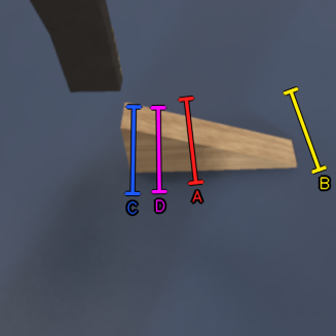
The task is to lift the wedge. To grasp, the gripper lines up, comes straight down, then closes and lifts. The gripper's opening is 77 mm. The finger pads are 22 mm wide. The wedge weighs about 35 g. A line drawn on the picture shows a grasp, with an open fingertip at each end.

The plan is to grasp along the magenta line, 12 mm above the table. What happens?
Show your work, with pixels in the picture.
Open fingertips: (158, 107) and (159, 191)
Way in: clear.
The fingers overlap it by 28 mm from their tips.
Width at the pads: 23 mm
Once gripped, the pads press on it head-on.
Weight: about 35 g
Center of mass: (189, 144), 21 mm horizontally from the middle of where it's gripped
The pads can hold that.
Answer: It's held firmly, and lifts cleanly.
